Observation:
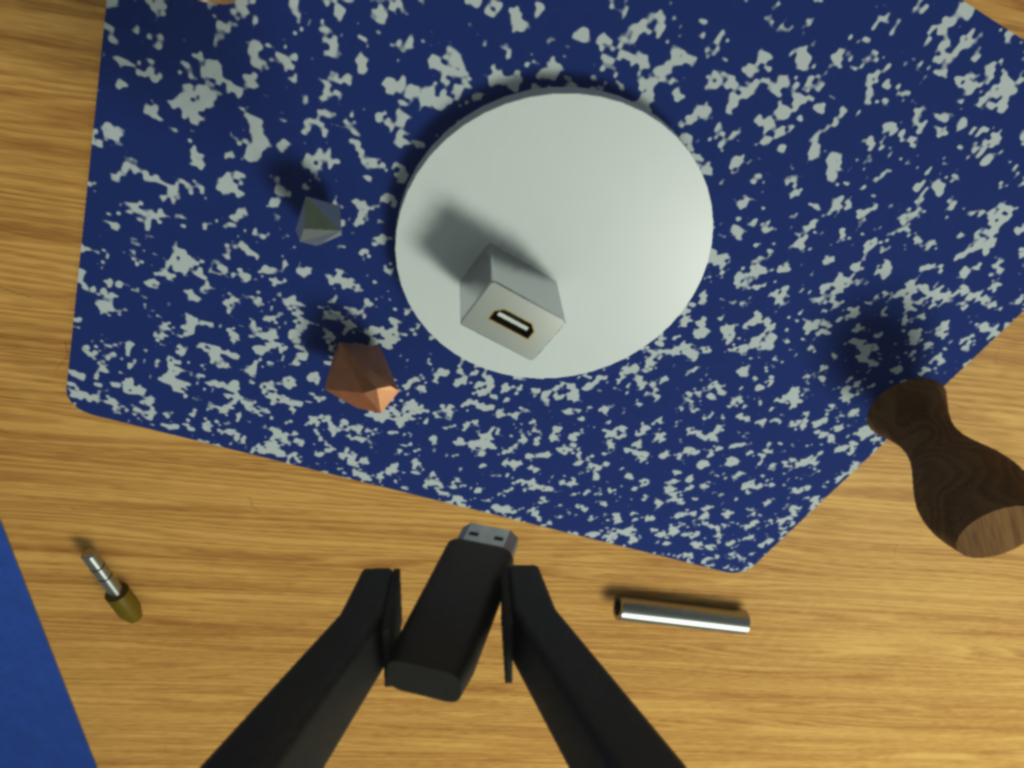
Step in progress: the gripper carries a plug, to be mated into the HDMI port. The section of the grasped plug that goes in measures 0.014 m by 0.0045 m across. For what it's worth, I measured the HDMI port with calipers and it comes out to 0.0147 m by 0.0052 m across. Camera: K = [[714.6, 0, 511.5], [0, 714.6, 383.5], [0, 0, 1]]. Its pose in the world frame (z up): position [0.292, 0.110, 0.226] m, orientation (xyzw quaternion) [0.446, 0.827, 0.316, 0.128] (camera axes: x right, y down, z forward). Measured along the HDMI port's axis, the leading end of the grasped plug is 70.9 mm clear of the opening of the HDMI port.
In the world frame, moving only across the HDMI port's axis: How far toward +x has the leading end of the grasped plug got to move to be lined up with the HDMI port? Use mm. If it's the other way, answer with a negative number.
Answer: -17

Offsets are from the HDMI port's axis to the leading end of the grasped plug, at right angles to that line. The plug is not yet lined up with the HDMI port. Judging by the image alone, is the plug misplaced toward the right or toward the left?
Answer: Toward the left

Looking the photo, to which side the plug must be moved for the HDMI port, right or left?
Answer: Right

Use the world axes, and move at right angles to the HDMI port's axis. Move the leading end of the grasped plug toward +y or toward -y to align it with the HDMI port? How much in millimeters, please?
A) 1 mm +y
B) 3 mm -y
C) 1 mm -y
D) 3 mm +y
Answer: A

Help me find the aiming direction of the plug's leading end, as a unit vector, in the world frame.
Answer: [0.03, 0.39, -0.92]

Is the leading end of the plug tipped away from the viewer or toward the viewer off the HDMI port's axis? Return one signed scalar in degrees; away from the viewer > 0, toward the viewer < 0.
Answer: 16

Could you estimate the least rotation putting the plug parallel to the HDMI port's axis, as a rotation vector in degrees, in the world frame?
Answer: [-23, 2, 0]

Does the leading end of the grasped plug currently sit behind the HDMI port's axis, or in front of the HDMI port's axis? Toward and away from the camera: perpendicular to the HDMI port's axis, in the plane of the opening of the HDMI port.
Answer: Behind

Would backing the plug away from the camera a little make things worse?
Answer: Yes

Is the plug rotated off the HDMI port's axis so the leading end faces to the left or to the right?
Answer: Right

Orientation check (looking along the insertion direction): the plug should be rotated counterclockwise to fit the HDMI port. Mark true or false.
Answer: False
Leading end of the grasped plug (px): [490, 533]
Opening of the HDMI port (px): [513, 322]
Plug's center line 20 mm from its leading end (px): [466, 587]
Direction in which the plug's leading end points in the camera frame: [0.24, -0.41, 0.88]
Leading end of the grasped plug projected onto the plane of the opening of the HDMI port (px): [480, 357]
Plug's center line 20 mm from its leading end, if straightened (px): [494, 604]
